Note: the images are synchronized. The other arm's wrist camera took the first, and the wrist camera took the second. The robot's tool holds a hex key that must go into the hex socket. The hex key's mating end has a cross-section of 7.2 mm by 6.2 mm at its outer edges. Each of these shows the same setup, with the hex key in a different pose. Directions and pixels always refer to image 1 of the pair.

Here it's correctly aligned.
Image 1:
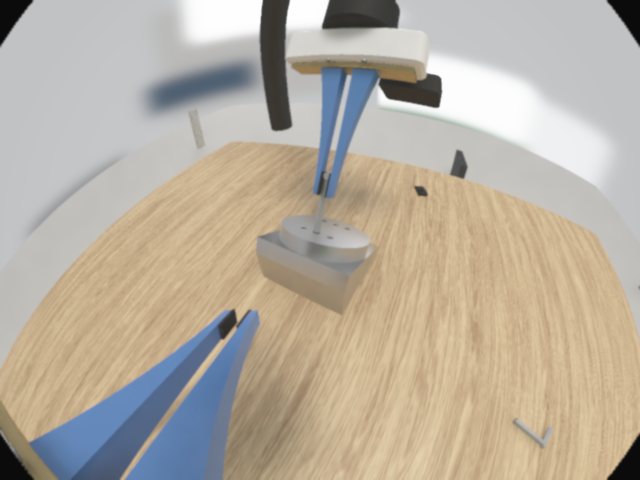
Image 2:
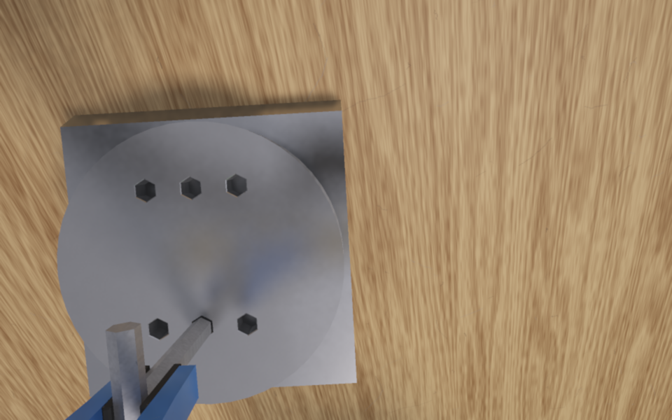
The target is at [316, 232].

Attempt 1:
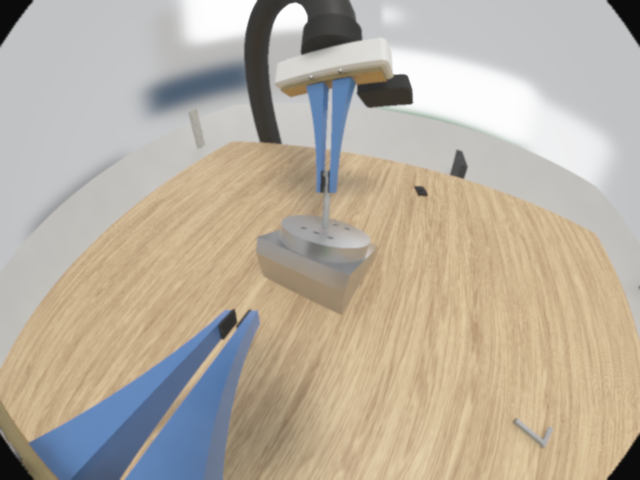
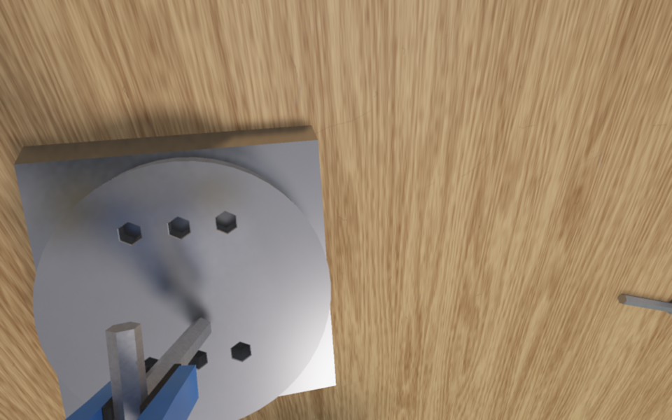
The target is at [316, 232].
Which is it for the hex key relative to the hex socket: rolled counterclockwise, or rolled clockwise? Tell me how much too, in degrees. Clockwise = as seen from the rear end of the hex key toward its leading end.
1 degree clockwise
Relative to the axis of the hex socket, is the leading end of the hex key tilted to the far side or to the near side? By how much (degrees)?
12 degrees to the near side
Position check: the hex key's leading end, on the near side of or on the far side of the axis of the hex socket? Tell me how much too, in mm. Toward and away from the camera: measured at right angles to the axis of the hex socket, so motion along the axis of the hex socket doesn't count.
10 mm to the far side
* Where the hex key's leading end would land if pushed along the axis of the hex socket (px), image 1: [325, 231]
